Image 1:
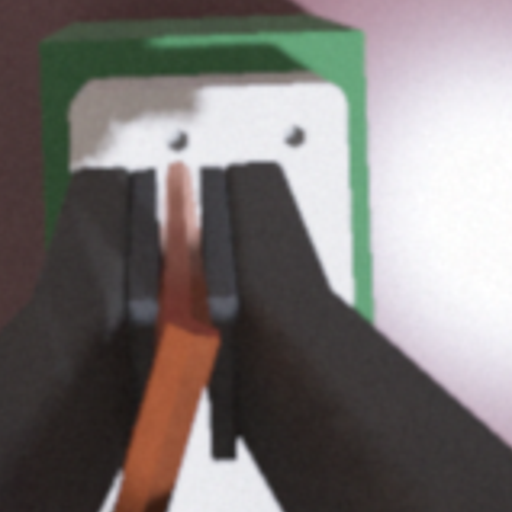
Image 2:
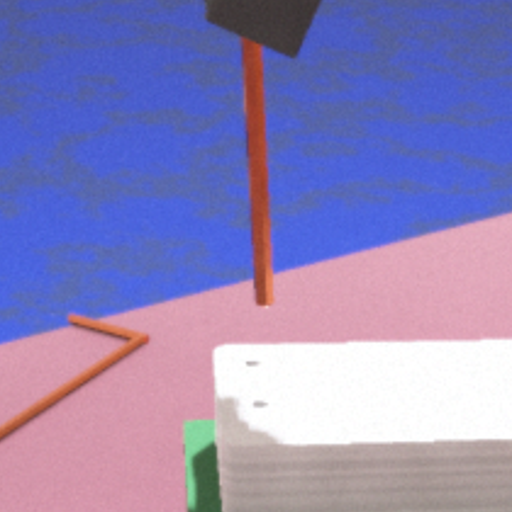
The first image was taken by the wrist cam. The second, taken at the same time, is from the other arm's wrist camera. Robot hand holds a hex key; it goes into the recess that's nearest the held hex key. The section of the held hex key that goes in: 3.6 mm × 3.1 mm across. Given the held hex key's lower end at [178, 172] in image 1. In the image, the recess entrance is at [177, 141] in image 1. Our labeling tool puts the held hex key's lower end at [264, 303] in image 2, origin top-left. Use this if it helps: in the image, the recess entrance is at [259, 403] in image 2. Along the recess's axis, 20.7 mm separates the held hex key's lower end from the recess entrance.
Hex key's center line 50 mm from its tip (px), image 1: [180, 245]
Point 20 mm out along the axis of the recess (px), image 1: [177, 163]
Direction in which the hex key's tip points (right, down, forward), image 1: [-0.01, 0.06, 1.00]
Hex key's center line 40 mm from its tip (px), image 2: [253, 81]
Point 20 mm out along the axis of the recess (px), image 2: [258, 306]
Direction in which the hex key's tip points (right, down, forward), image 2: [-0.01, 0.82, 0.58]
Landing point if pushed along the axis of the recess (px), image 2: [264, 403]
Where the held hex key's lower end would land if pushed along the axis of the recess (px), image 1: [177, 147]
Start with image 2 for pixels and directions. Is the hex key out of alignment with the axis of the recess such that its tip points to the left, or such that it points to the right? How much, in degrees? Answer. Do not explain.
Right, 3°
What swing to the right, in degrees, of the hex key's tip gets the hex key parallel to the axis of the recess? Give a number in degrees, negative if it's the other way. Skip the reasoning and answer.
-3
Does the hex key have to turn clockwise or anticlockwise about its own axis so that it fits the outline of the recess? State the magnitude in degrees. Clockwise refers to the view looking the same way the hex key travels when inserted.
Can't tell exactly from this view: probably between 7° anticlockwise and 38° anticlockwise. A closer look or another angle would help.
